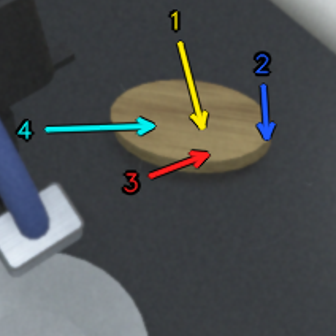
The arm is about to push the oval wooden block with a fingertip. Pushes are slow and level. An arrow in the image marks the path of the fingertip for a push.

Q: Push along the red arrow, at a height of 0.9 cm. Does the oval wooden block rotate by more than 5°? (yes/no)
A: yes
